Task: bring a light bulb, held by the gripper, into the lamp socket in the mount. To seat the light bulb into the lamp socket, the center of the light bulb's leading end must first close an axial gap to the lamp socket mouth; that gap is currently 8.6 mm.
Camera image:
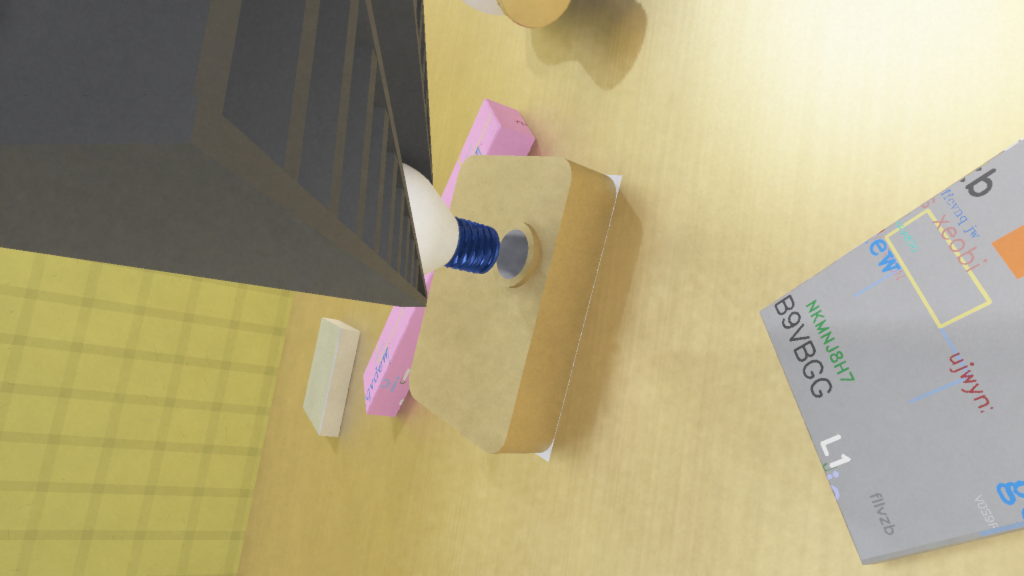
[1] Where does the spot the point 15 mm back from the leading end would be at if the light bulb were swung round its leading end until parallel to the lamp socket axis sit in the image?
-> (440, 239)
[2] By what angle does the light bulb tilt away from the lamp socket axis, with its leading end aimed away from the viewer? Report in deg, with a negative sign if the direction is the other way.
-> 0
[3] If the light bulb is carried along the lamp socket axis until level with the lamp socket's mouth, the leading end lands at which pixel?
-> (509, 256)
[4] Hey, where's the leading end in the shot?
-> (485, 250)
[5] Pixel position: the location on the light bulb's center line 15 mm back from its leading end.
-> (440, 239)
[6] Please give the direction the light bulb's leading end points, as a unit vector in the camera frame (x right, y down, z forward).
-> [0.77, 0.16, 0.62]
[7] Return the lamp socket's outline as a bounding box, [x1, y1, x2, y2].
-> [496, 229, 528, 278]
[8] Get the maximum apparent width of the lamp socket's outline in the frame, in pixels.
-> 50 px
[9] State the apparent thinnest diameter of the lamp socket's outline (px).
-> 30 px
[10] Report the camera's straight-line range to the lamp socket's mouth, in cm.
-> 16.9 cm
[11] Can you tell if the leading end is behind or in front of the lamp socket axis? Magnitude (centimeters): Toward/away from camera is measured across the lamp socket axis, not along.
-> Behind, 0.1 cm
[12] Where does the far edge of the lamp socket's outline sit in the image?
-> (497, 250)
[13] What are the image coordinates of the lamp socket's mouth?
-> (511, 254)
